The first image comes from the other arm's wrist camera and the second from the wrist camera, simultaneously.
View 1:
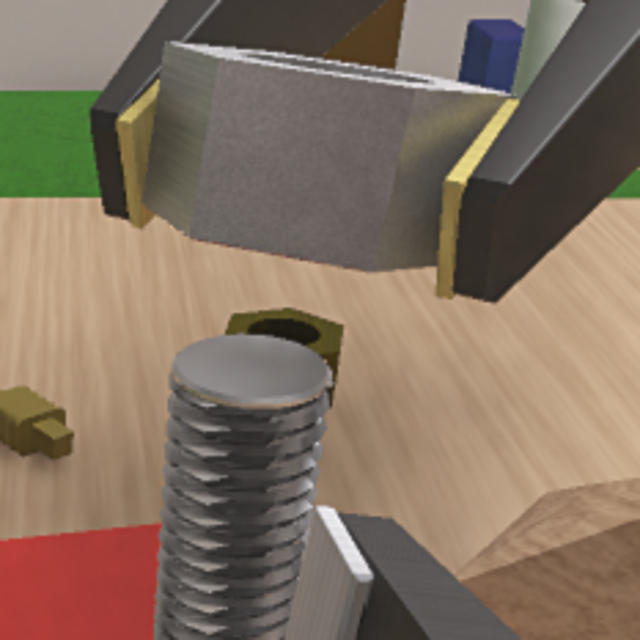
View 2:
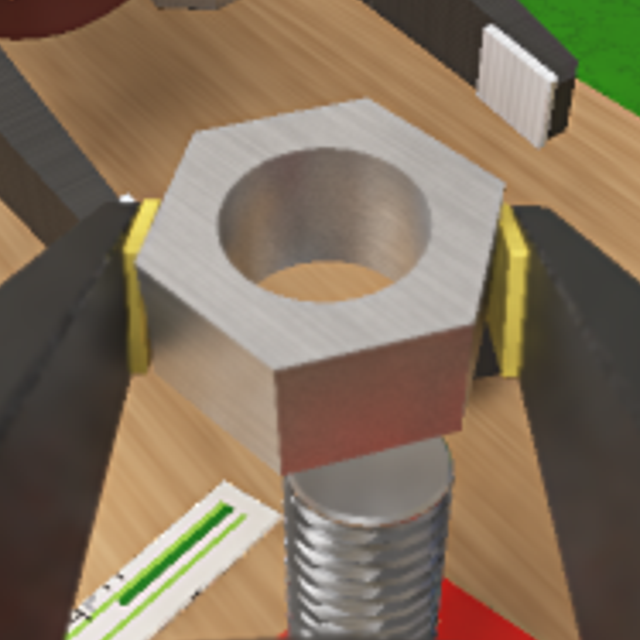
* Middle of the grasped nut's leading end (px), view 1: [300, 233]
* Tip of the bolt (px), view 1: [251, 364]
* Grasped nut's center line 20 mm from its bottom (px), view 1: [334, 71]
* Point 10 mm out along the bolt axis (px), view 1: [257, 298]
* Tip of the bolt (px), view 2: [369, 458]
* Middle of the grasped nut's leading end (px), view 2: [326, 333]
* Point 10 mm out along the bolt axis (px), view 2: [371, 404]
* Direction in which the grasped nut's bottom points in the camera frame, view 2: [-0.02, 0.63, 0.78]
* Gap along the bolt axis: 2.1 cm
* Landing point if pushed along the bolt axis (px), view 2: [325, 451]
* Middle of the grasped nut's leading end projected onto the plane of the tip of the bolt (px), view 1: [283, 378]
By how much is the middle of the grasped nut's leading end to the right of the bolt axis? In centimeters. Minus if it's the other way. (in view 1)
0.5
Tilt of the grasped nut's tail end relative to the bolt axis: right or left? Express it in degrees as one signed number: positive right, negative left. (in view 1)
5.4
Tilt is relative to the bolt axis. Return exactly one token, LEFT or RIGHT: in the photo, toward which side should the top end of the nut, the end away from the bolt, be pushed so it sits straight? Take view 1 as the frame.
LEFT
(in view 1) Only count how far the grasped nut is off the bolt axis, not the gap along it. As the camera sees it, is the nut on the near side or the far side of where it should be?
the near side
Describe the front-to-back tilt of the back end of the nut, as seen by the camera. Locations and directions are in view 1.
Leaning away from the camera
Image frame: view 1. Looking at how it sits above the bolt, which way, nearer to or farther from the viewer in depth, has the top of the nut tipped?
Away from the viewer
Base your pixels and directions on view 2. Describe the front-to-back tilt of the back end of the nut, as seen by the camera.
Leaning toward the camera
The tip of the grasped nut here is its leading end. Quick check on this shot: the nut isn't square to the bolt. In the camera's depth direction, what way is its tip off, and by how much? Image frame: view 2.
Away from the camera, 11.0°
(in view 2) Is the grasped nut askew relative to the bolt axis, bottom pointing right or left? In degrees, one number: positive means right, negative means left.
0.7
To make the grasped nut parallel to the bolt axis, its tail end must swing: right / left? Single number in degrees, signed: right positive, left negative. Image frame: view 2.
0.7
